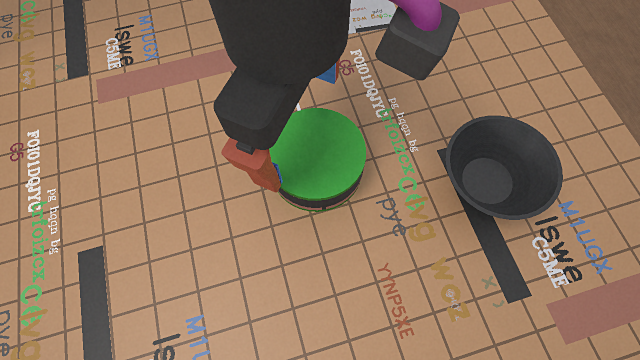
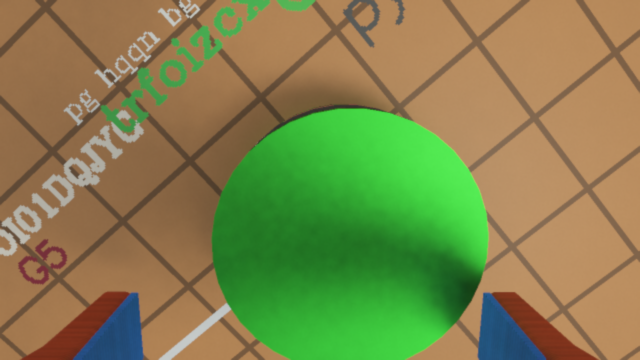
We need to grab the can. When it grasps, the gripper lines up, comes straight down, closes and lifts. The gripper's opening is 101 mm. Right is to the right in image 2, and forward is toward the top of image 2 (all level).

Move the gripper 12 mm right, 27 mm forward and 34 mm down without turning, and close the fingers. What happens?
It's held firmly, and lifts cleanly.
